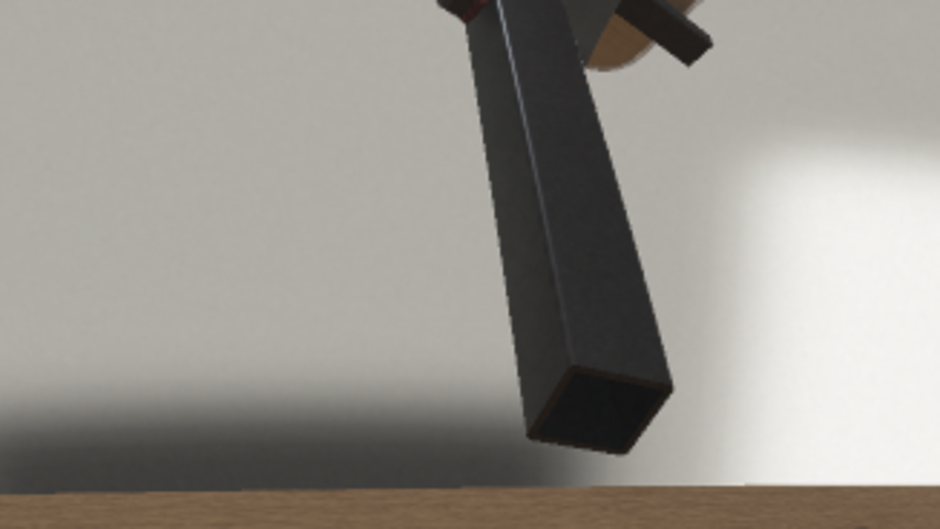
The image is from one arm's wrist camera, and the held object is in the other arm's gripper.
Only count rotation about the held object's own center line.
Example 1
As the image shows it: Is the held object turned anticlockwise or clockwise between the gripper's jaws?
anticlockwise

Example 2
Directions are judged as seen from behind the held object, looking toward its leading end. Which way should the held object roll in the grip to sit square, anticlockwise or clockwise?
anticlockwise

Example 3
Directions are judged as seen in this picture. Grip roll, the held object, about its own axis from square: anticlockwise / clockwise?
anticlockwise
